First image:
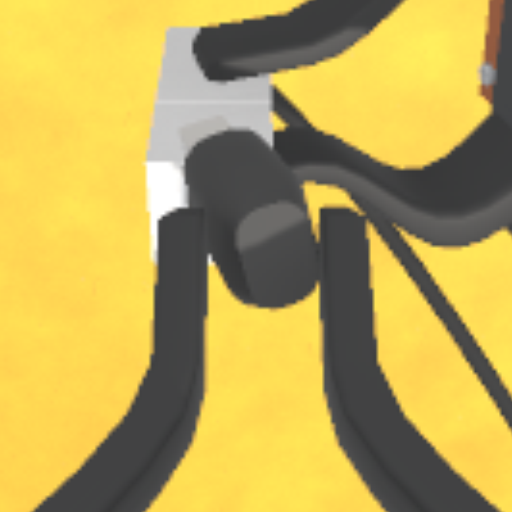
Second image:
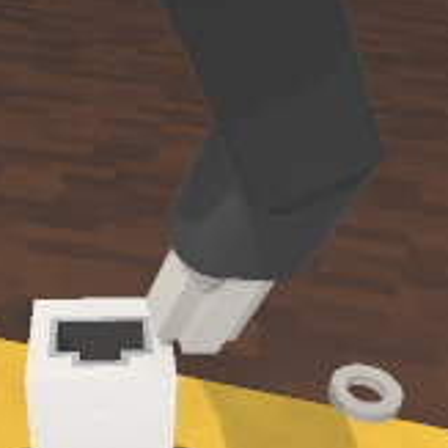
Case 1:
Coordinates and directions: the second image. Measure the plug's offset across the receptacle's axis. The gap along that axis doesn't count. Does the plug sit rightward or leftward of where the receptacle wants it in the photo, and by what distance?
Rightward, 12.2 mm
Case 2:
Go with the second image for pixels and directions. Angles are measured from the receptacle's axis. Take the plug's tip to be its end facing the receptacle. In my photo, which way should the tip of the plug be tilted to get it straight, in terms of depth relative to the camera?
Toward the camera
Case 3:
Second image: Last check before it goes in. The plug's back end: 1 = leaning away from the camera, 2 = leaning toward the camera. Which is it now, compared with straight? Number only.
2
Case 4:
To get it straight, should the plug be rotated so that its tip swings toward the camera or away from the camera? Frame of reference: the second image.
Toward the camera
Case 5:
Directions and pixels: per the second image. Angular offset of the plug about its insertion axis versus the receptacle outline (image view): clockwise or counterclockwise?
counterclockwise
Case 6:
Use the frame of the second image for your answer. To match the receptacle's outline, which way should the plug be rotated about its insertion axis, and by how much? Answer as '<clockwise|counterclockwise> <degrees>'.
clockwise 11.4
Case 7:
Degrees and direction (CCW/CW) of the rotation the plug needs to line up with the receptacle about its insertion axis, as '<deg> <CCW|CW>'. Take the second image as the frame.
11.4 CW
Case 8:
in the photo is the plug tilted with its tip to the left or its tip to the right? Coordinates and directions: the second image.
left
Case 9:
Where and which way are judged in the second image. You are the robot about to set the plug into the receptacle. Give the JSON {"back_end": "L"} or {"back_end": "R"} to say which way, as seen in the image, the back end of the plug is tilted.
{"back_end": "R"}
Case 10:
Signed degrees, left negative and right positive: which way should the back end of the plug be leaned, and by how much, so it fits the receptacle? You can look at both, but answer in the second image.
-17.2°
